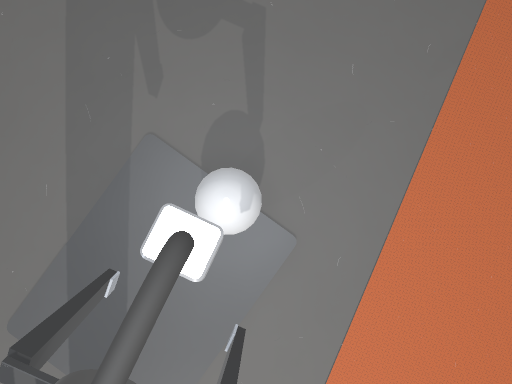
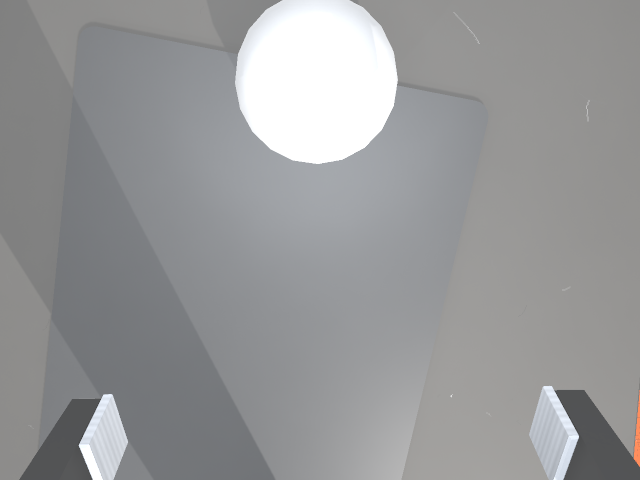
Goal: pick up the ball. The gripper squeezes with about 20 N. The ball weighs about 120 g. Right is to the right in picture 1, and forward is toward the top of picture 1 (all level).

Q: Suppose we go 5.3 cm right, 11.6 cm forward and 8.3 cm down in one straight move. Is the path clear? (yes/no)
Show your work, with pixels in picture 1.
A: Path of the gripper's tip: (174, 306) to (242, 173)
Height above the table: 15.2 cm to 6.9 cm
Nothing is in the way.
Answer: yes
